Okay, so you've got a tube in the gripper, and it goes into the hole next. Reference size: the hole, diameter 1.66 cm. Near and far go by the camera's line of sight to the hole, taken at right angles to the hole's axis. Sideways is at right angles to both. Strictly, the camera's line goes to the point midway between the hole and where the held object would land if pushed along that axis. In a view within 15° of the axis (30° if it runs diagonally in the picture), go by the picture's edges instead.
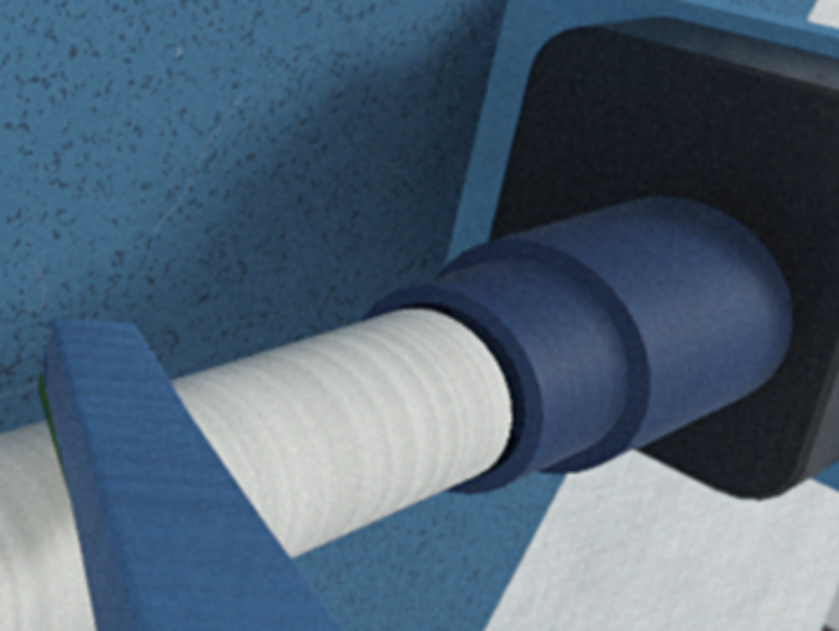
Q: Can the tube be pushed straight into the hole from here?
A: Yes. It's lined up and straight, so push it straight in.

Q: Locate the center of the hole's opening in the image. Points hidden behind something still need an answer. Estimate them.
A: (441, 389)

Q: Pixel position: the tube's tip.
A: (428, 393)

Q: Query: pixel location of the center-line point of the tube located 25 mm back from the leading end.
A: (255, 458)

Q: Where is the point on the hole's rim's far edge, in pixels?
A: (375, 413)

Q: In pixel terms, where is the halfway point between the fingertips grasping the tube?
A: (63, 481)

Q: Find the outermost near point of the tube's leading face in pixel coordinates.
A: (498, 367)

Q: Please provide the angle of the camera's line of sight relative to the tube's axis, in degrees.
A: 37

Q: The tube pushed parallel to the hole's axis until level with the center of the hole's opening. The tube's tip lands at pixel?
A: (440, 389)
